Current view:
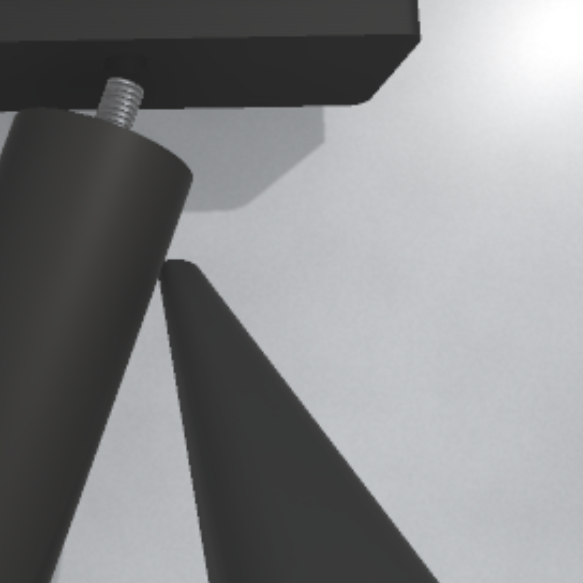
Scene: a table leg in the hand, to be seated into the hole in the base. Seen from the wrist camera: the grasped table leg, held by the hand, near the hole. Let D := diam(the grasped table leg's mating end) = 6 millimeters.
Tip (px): (126, 86)
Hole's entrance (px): (126, 63)
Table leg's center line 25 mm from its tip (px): (70, 241)
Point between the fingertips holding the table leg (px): (53, 273)
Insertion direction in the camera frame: [-0.01, -0.99, 0.17]
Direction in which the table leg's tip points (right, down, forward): [0.34, -0.93, 0.15]
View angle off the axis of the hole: 68°
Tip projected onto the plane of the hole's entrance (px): (125, 69)
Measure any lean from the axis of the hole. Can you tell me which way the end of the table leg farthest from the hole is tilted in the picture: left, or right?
Left
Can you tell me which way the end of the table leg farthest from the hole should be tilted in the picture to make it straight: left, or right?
Right
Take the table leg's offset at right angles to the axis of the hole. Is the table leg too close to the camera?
No.
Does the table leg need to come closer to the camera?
Yes.
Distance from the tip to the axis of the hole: 2.2 mm
